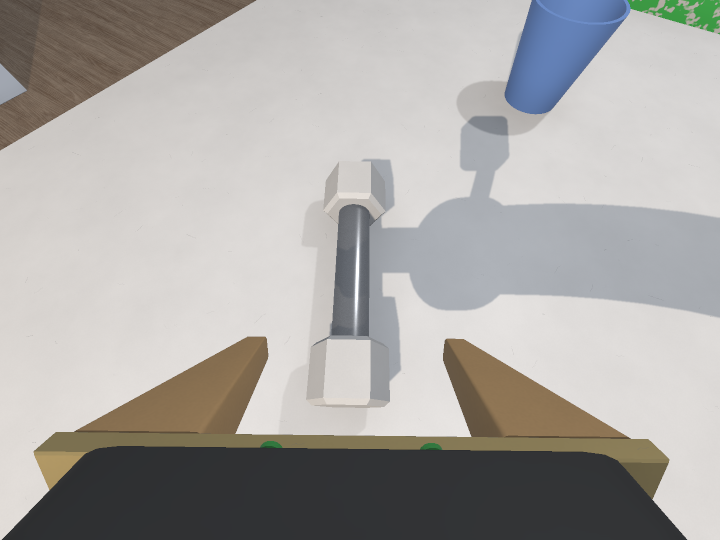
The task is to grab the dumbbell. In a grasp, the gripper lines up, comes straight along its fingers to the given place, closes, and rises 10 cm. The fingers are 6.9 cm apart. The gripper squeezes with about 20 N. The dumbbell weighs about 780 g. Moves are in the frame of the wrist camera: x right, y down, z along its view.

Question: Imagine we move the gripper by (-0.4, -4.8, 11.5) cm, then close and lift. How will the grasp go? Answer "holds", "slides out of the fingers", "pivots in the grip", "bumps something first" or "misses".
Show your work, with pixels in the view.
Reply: Open fingertips: (307, 247) and (396, 248)
Their height above the table: 1.2 cm
Way in: clear.
The fingers overlap it by 3.5 cm from their tips.
Width at the pads: 2.3 cm
Once gripped, the pads press on it head-on.
Weight: about 780 g
Center of mass: (352, 271)
The pads can hold that.
Answer: holds

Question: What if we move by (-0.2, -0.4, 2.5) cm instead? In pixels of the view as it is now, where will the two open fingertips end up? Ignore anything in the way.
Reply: (279, 325) and (425, 327)

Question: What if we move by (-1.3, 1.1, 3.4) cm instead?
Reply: (262, 351) and (399, 352)
